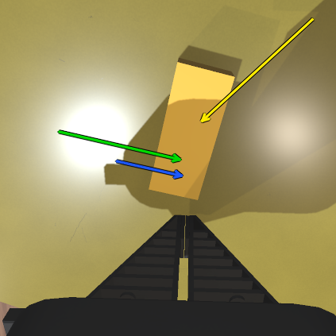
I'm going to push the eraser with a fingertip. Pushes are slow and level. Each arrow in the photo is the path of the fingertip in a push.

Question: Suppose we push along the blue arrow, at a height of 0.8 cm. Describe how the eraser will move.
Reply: It slides, and turns counterclockwise by about 30° (seen from above).
